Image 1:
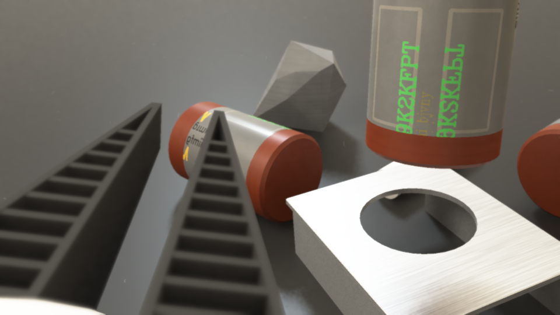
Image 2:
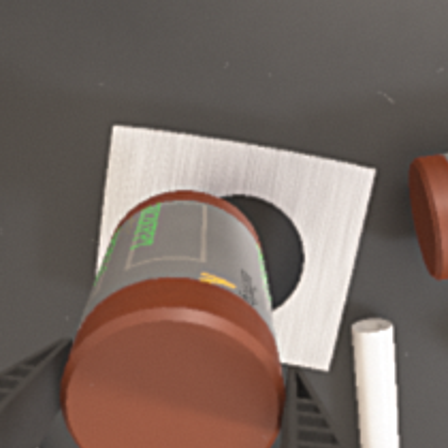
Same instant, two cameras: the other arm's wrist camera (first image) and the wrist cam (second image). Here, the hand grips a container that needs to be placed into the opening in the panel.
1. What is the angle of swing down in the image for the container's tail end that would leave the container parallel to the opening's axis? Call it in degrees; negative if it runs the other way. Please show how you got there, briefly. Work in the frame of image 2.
Leading end at (184, 261)
50 mm back along its center line: (178, 332)
If it were straight, that would be at (156, 305)
The difference has a component of 29.0 px down in the image
At about 3.31 px/mm, that's 29.0 / 3.31 = 8.8 mm
Its tail end leans asin(8.8 / 50) = 10° that way, so its leading end points up in the image
=> -10
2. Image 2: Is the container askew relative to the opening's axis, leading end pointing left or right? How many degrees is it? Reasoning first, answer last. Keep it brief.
Leading end at (184, 261)
50 mm back along its center line: (178, 332)
If it were straight, that would be at (156, 305)
The difference has a component of 19.3 px right
At about 3.43 px/mm, that's 19.3 / 3.43 = 5.6 mm
Its tail end leans asin(5.6 / 50) = 6° that way, so its leading end points left
=> Left, 6 deg
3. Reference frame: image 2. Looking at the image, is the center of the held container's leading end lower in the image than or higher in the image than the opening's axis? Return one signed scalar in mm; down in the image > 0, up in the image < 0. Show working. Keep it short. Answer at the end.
Leading end at (184, 261), opening at (239, 258)
Gap along the axis ≈ 48.5 mm
Pushed straight in, it lands at (202, 233)
Its miss has a component of 25.2 px up in the image
Scale that way ≈ 2.25 px/mm
Offset = 25.2 / 2.25 = 11.2 mm
=> -11.2
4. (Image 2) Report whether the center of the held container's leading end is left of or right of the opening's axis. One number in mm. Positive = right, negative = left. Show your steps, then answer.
Leading end at (184, 261), opening at (239, 258)
Gap along the axis ≈ 48.5 mm
Pushed straight in, it lands at (202, 233)
Its miss has a component of 35.7 px left
Scale that way ≈ 2.31 px/mm
Offset = 35.7 / 2.31 = 15.5 mm
=> -15.5
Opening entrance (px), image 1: (417, 218)
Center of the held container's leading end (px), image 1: (430, 149)
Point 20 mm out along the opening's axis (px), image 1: (419, 183)
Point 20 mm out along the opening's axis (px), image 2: (235, 270)
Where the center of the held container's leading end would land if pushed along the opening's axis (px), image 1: (424, 241)
